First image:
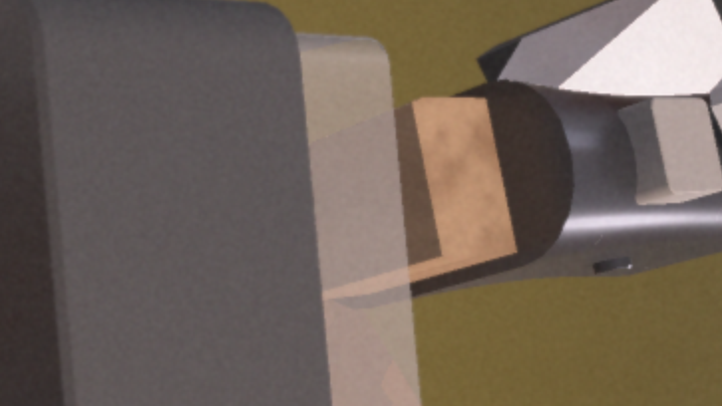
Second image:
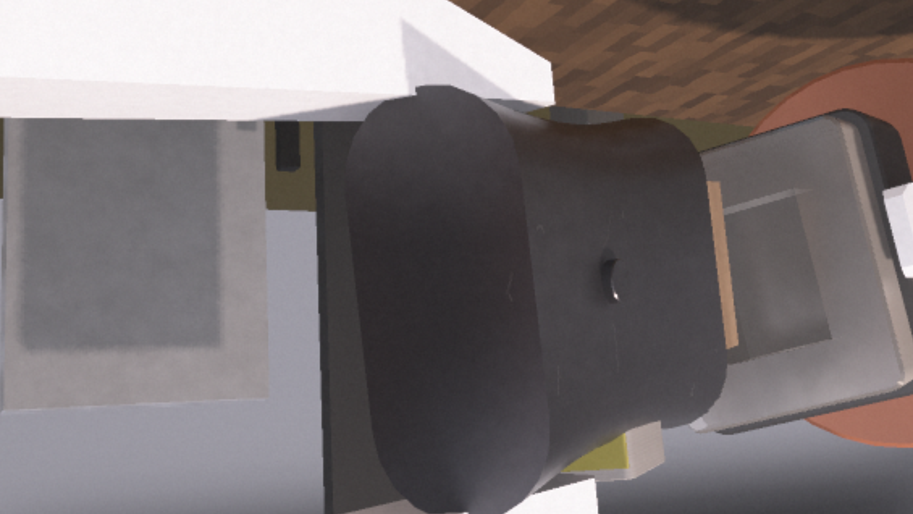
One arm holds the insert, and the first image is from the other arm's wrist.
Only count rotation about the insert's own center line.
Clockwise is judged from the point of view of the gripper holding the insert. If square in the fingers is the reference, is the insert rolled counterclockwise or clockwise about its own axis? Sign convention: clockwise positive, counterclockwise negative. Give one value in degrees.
0
